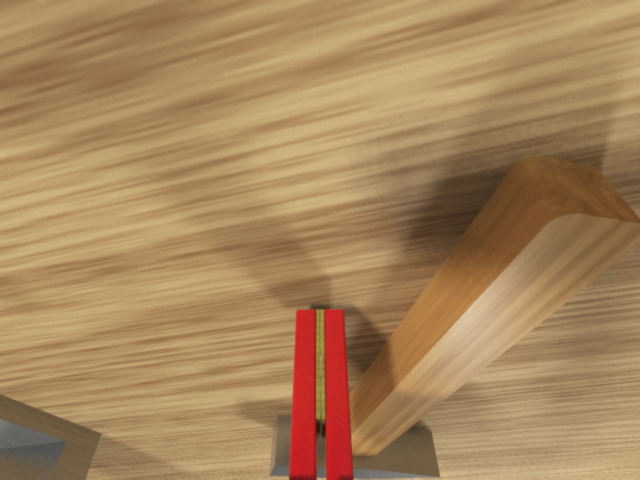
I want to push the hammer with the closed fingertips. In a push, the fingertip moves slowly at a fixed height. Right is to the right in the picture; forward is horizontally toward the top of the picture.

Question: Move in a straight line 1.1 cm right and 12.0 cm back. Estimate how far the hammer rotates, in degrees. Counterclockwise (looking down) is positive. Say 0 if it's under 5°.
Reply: 0

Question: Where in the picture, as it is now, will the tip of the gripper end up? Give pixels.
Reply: (340, 435)

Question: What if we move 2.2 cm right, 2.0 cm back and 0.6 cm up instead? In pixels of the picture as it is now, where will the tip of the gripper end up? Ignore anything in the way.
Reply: (383, 368)

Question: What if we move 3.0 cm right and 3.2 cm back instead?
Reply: (399, 367)

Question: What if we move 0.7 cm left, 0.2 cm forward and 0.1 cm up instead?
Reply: (298, 324)
